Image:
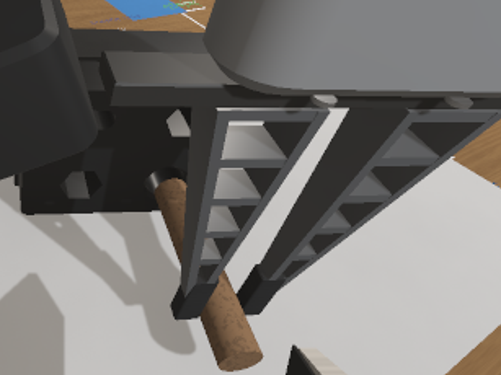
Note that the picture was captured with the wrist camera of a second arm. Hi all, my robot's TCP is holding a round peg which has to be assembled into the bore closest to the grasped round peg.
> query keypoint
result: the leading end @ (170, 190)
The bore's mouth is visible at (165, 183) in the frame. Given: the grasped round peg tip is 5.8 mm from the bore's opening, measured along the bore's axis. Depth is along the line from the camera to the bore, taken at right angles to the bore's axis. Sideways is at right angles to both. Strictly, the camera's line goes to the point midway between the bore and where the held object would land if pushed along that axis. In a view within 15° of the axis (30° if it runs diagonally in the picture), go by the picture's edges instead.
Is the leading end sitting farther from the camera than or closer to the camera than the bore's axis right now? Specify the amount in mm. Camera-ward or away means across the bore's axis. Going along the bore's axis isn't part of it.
1 mm closer
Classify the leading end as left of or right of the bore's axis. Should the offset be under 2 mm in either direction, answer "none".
none
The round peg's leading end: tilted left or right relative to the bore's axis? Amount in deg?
0°
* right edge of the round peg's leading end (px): (185, 184)
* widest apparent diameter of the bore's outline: 39 px
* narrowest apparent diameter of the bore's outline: 25 px
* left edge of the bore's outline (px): (147, 190)
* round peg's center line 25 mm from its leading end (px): (186, 229)
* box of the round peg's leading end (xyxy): [154, 178, 186, 201]
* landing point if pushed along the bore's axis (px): (166, 182)
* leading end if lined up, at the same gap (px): (169, 191)
